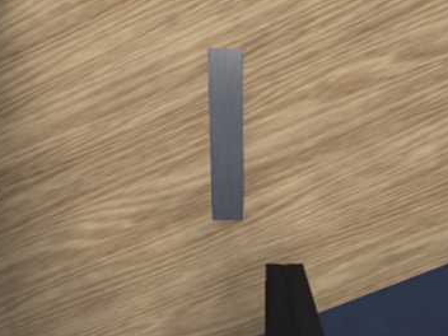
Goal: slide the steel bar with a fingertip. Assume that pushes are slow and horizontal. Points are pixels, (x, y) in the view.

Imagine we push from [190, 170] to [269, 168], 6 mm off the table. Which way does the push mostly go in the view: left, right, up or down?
right

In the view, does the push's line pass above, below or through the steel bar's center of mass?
Below it

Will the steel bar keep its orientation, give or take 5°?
No
